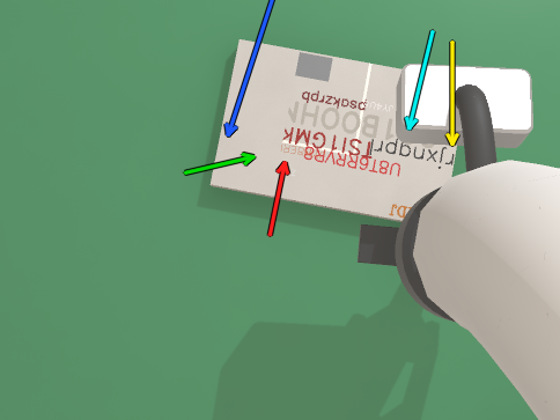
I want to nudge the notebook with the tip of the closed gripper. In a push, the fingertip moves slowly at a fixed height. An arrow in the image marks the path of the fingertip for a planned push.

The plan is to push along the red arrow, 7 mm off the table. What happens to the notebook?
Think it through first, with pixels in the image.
The push goes from (270, 234) to (284, 163).
In the image, it goes mostly up.
The center of mass is at (339, 133).
The push's line passes left of the center of mass.
Pushing up, left of the center of mass, turns it clockwise.
Answer: It slides, and turns clockwise by about 10° (seen from above).
